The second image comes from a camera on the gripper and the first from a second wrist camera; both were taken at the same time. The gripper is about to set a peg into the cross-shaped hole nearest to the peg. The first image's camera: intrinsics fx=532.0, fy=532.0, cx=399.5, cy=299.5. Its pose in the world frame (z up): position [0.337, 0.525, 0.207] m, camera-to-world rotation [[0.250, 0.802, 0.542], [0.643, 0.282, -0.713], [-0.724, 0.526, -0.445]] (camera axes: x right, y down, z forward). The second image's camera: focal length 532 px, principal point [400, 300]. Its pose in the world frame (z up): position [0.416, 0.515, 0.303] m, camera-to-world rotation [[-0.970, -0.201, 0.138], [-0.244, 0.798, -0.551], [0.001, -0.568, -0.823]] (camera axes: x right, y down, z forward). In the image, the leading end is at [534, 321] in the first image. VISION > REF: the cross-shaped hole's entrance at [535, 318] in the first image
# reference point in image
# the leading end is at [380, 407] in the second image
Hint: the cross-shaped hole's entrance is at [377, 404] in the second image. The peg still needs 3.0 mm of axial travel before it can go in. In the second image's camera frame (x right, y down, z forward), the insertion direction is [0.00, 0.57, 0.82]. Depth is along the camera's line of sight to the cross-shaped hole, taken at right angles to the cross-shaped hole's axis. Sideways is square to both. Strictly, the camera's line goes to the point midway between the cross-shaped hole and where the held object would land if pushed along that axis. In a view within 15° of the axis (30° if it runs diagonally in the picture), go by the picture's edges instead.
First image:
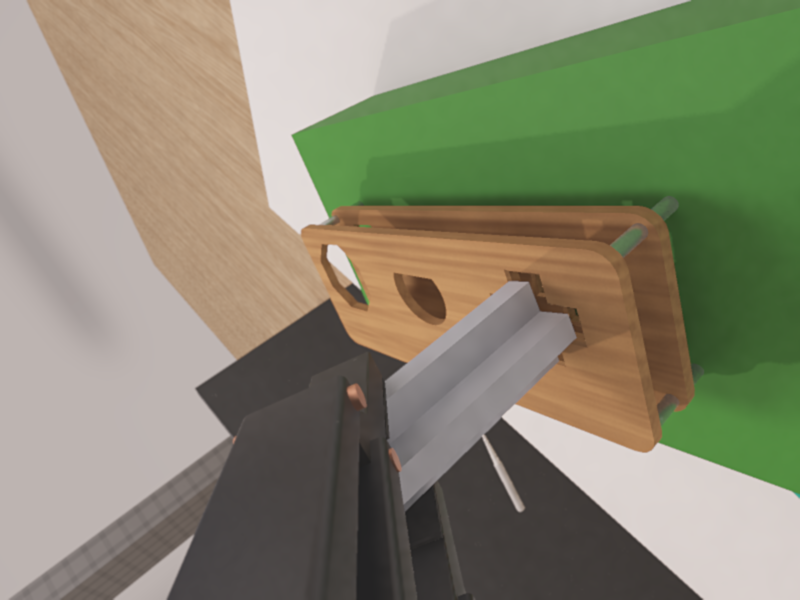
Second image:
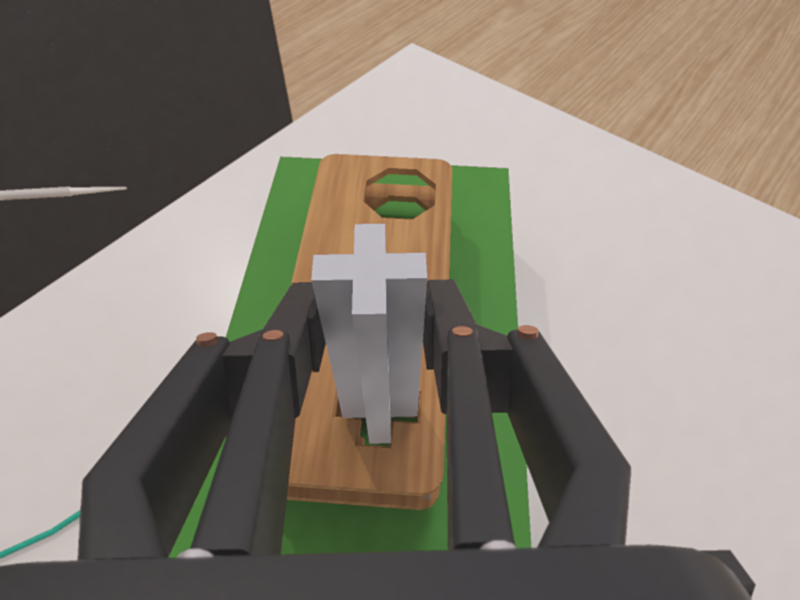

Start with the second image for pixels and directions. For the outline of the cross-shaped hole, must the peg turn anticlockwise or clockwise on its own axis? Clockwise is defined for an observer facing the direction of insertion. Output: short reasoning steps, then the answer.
Across its leading end, its midline runs from [343, 408] to [416, 406]
Matched to the cross-shaped hole, that would run from [343, 404] to [416, 409]
So it's rolled about 6° anticlockwise
Final answer: clockwise
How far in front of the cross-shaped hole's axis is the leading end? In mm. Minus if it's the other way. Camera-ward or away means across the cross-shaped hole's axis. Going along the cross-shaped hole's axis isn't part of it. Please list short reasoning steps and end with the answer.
The second image: leading end at [380, 407], cross-shaped hole at [377, 404]
The first image: leading end at [534, 321], cross-shaped hole at [535, 318]
Let g be the gap along the axis, d the offset away from the second image's camera, and s the offset to the right in the second image
s ≈ 0.9 mm
In the second image it looks -1.2 mm out along the axis: 0.4 g + 0.92 d = -1.2
In the first image it looks 0.8 mm out along the axis: 0.81 g + 0.51 d - 0.3 s = 0.8
Solving: g = 2.9 mm, d = -2.6 mm
Final answer: +2.6
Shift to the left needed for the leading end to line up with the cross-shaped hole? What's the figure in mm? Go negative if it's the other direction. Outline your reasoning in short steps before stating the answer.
Leading end at [380, 407], cross-shaped hole at [377, 404]
Gap along the axis ≈ 3.0 mm
Pushed straight in, it lands at [380, 410]
Its miss has a component of 2.2 px to the right
Scale that way ≈ 2.49 px/mm
Offset = 2.2 / 2.49 = 0.9 mm
Final answer: +0.9
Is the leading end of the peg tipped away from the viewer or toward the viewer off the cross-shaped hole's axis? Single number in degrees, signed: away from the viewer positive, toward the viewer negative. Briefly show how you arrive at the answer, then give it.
Leading end at [380, 407]
50 mm back along its center line: [375, 344]
If it were straight, that would be at [375, 344]
The difference has a component of 0.0 px toward the viewer
At about 2.73 px/mm, that's 0.0 / 2.73 = 0.0 mm
Its back end leans asin(0.0 / 50) = 0° that way
Final answer: 0
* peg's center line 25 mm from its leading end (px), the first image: [482, 367]
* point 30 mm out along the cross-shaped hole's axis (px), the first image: [473, 373]
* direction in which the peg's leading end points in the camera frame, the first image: [0.72, -0.53, 0.45]
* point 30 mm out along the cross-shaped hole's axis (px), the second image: [374, 370]
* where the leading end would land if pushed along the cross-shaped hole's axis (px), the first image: [540, 316]
